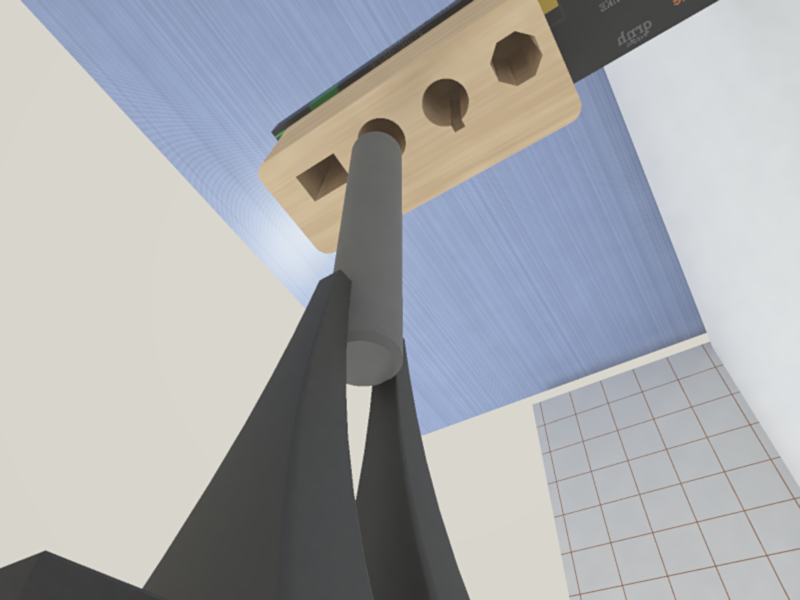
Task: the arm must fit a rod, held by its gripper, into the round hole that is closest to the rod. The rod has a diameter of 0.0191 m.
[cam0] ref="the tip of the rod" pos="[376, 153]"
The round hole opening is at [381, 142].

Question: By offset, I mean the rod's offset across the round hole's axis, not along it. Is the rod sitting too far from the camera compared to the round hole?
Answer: Yes
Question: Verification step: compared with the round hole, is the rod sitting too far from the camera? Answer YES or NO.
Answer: YES
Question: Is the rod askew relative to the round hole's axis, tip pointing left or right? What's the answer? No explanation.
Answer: left
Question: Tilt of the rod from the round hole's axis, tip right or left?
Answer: left
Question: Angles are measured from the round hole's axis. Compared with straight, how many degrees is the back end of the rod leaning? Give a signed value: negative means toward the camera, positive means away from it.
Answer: +4.0°
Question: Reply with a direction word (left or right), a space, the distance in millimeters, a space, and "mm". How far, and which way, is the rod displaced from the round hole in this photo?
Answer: left 0.7 mm
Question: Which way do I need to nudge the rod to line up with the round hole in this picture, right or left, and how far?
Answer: Right, 0.7 mm
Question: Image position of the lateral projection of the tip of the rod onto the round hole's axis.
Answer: [378, 152]
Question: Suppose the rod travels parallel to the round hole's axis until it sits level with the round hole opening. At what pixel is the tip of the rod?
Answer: [379, 143]
